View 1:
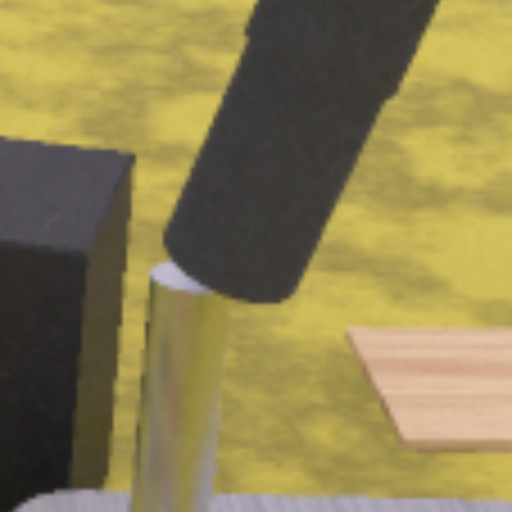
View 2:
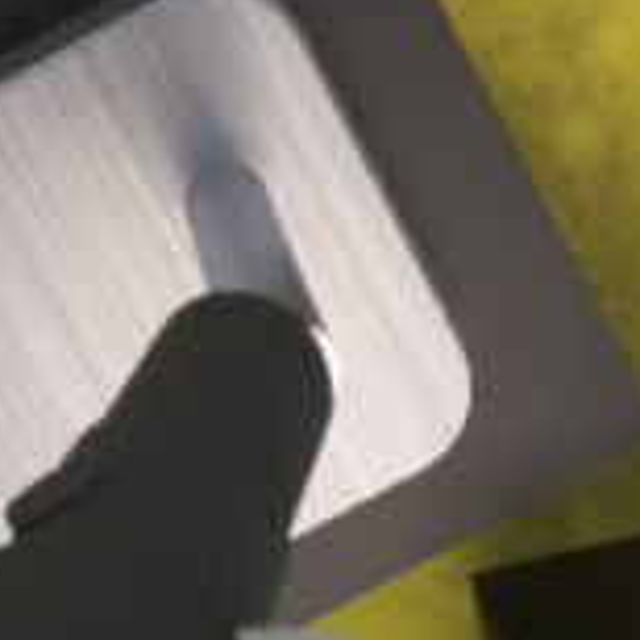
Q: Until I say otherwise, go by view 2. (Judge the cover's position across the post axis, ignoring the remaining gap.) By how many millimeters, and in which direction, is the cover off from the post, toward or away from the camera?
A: 1.4 mm toward the camera
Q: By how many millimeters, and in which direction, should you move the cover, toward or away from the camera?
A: 1.4 mm away from the camera
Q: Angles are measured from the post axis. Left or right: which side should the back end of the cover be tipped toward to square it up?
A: Right
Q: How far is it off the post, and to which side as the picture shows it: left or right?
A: 3.6 mm to the left
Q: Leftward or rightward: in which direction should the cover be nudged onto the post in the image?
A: Rightward
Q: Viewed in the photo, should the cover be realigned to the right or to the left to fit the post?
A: Right
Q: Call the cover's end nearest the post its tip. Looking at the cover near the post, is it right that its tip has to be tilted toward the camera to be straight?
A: Yes
